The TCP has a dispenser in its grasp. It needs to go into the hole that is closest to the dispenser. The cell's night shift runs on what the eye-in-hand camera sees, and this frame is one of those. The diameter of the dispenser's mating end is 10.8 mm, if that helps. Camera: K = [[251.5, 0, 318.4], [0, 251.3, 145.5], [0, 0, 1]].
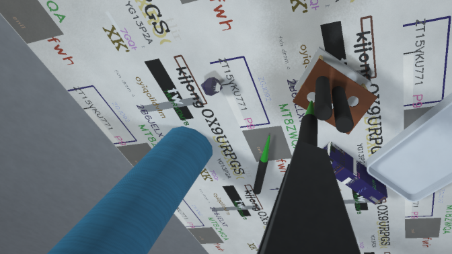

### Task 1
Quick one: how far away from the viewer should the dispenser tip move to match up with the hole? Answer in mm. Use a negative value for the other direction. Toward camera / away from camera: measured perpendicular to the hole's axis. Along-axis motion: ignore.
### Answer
0

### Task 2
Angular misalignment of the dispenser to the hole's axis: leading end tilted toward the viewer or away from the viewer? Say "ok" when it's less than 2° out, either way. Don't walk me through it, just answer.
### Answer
ok
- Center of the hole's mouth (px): (312, 97)
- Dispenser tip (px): (311, 101)
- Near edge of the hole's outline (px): (313, 92)
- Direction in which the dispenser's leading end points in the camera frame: [0.01, -0.48, 0.88]

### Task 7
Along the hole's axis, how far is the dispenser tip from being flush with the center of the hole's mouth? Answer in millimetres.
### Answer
Can't tell exactly at this size: about 0 to 17 mm. A closer look would help.
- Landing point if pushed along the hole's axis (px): (312, 97)
